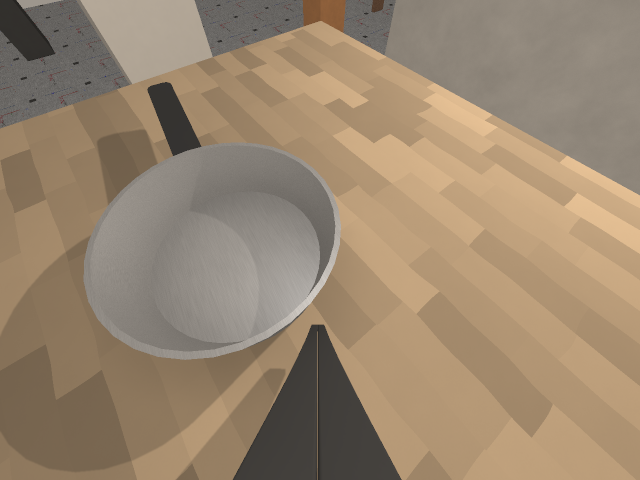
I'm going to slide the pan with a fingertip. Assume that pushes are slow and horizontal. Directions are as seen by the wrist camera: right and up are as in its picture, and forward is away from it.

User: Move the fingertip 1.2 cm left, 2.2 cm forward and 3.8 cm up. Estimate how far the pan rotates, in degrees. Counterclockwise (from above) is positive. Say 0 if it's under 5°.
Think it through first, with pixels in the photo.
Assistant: The push goes from (317, 328) to (299, 261).
In the photo, it goes mostly up.
The center of mass is at (229, 239).
The push's line passes right of the center of mass.
Pushing up, right of the center of mass, turns it counterclockwise.
Answer: 13
